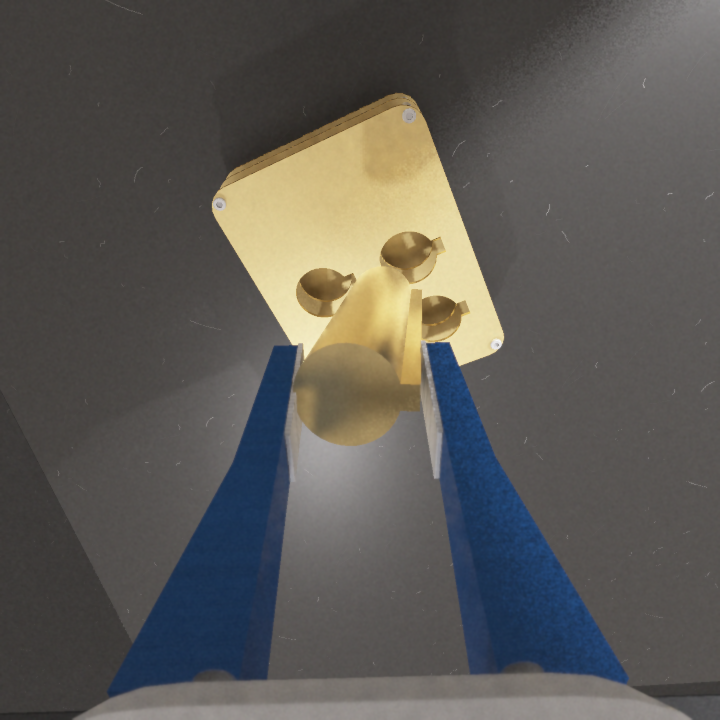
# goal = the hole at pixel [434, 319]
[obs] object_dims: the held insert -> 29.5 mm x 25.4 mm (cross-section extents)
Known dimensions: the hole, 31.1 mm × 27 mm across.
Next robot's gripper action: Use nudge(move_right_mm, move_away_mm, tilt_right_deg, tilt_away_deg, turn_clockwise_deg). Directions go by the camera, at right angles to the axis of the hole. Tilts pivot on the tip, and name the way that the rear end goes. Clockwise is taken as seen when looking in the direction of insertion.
nudge(22.0, 36.1, 3, 17, -23)
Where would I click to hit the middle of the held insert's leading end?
(382, 296)
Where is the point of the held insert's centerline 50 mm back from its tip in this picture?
(371, 325)
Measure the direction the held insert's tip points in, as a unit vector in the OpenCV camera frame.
[0.09, -0.29, 0.95]
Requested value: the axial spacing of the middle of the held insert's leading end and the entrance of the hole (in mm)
35 mm
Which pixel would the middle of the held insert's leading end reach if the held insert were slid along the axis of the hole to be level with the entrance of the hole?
(379, 262)
